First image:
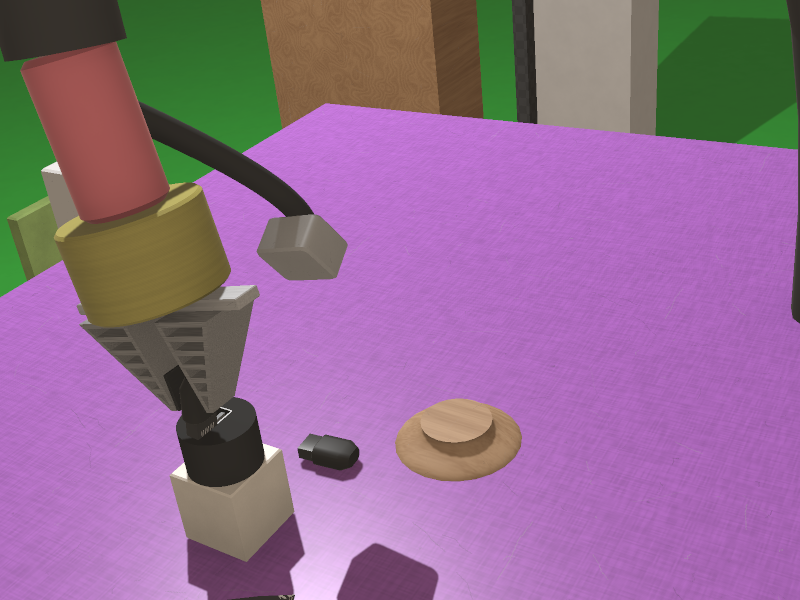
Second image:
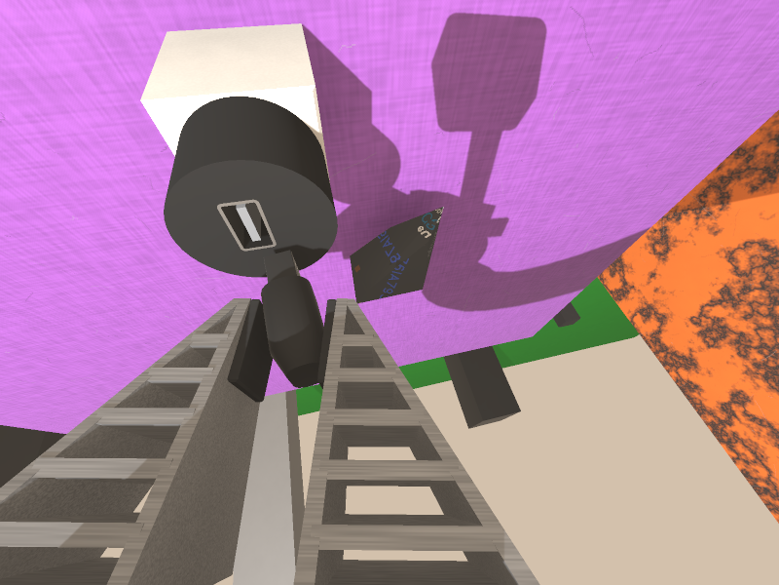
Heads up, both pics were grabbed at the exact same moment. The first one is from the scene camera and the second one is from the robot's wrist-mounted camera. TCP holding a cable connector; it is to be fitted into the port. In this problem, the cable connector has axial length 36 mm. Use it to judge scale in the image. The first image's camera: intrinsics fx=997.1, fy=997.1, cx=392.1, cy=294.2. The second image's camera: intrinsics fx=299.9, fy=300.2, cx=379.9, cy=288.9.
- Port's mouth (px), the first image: (215, 417)
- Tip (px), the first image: (202, 430)
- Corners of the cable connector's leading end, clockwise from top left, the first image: (186, 435), (206, 420), (217, 425), (198, 440)
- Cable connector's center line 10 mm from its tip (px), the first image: (200, 415)
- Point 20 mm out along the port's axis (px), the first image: (208, 387)
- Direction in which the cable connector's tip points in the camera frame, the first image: [-0.03, 0.86, 0.51]
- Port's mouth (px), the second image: (249, 227)
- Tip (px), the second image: (284, 269)
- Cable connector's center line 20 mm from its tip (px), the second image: (296, 323)
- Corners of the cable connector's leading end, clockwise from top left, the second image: (263, 256), (290, 249), (302, 281), (279, 288)
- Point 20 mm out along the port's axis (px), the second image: (248, 288)
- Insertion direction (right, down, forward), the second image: [-0.22, -0.83, 0.52]
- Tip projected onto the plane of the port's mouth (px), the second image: (283, 259)
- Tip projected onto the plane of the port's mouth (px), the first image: (203, 436)
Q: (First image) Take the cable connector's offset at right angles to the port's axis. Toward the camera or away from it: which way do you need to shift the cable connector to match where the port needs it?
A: Away
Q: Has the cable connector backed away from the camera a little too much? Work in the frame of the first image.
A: No
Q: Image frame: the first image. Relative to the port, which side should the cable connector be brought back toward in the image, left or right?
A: Right
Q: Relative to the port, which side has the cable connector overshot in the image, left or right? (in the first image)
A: Left
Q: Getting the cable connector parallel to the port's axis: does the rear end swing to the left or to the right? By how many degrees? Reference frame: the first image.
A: 7° left
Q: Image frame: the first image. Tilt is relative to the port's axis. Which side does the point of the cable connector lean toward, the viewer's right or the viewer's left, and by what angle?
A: The viewer's left, 7°
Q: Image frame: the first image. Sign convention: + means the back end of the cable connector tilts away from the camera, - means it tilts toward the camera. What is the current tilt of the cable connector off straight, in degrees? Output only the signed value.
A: -3
